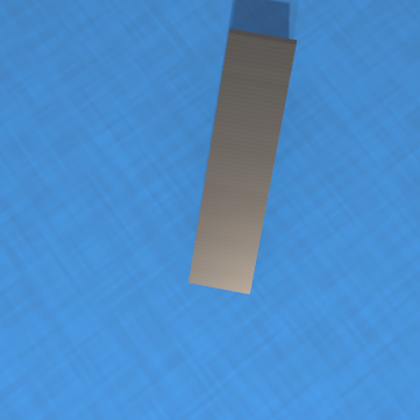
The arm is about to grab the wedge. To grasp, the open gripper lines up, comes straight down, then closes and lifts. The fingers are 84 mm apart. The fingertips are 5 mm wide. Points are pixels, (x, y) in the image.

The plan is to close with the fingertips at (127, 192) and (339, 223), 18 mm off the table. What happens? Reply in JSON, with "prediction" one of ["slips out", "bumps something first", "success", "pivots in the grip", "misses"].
{"prediction": "misses"}
